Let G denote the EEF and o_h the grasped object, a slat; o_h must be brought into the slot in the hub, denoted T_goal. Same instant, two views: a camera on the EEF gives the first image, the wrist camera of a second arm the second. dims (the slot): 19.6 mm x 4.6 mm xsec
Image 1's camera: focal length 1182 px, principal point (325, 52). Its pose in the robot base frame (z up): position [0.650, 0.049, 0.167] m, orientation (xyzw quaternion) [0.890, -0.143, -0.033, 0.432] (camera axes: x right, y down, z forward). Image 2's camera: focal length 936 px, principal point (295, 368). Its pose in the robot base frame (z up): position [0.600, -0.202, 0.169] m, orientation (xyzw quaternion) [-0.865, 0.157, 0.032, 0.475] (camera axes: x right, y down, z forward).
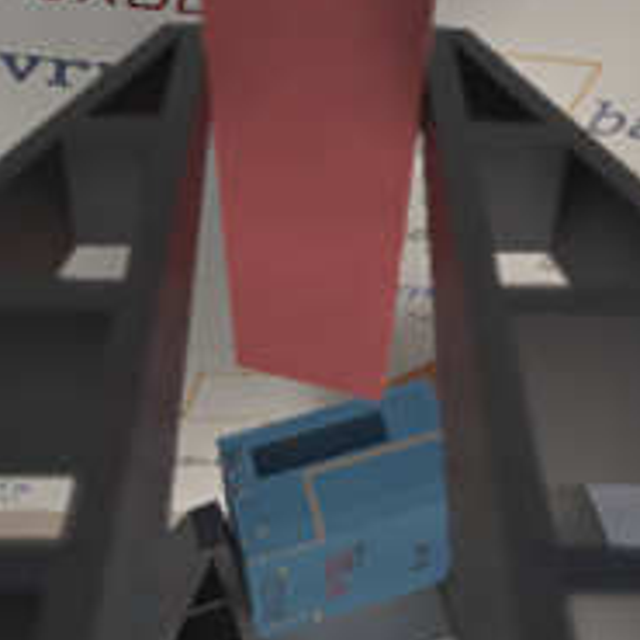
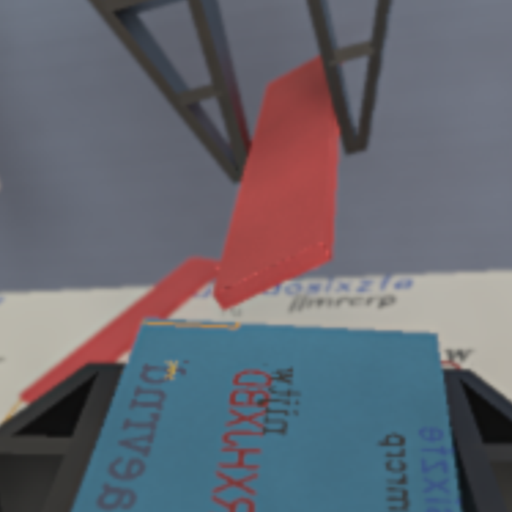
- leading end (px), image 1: (311, 372)
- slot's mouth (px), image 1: (320, 444)
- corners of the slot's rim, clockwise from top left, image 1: (248, 448), (380, 410), (391, 440), (257, 480)
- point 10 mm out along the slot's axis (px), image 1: (321, 416)
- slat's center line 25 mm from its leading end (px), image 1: (312, 272)
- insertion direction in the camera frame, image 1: [-0.02, 0.63, 0.77]
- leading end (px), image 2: (271, 278)
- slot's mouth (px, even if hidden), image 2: (268, 398)
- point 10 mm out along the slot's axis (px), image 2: (274, 352)
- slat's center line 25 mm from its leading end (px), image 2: (282, 205)
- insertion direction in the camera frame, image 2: [-0.06, 0.56, -0.83]
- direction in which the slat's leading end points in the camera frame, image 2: [-0.06, 0.56, -0.83]
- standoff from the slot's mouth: 27.6 mm
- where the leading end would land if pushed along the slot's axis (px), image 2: (252, 389)
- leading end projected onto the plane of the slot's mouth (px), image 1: (309, 456)
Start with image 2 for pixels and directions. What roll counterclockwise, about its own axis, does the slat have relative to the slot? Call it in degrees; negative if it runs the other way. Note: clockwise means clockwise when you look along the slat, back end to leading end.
-31
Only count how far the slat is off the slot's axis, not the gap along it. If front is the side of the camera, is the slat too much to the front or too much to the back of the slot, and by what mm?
Too much to the front, 0.9 mm.
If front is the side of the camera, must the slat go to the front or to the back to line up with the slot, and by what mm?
To the back, 0.9 mm.
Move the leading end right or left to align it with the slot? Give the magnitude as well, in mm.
2.0 mm right
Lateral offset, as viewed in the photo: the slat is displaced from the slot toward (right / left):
Left
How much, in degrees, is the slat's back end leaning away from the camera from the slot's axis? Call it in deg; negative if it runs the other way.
0
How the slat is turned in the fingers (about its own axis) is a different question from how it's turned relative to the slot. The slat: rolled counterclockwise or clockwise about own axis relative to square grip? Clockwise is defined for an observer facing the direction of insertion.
clockwise
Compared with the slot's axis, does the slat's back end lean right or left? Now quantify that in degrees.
0 degrees
